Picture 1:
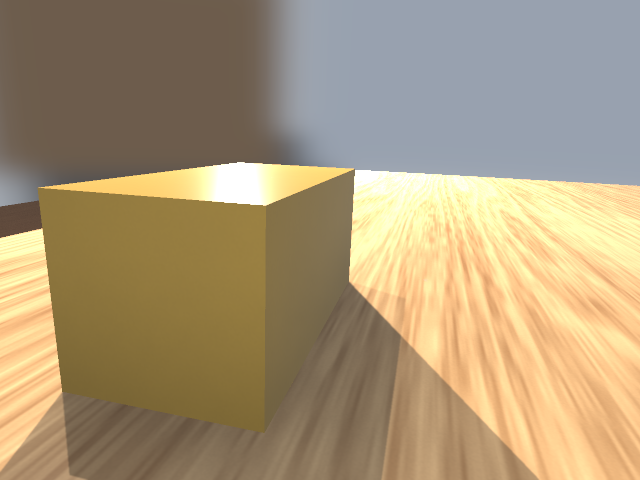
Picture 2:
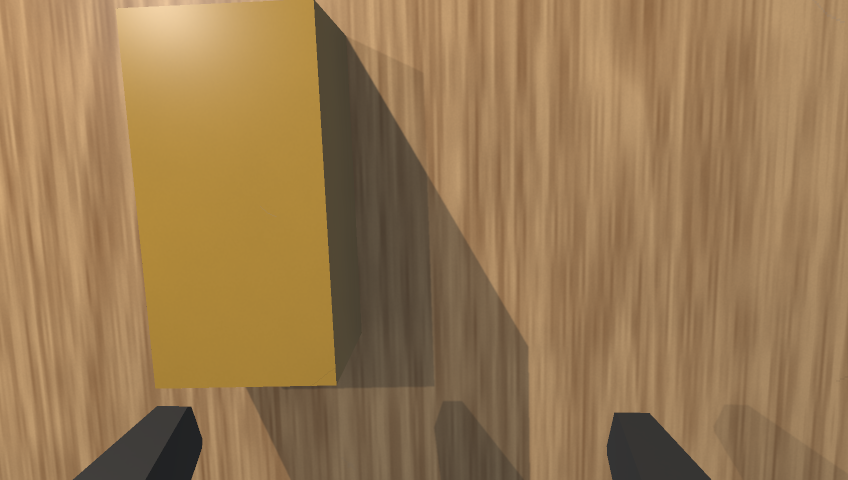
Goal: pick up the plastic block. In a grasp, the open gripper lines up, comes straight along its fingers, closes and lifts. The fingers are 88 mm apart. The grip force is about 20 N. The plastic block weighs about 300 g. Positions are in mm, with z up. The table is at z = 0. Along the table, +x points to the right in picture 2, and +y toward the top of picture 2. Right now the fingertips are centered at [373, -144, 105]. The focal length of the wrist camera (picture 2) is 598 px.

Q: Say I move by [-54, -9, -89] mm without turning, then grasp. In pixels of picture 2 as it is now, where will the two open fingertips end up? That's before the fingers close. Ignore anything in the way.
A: [155, 336] and [393, 338]

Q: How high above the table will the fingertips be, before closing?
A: 16 mm

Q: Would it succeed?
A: Yes
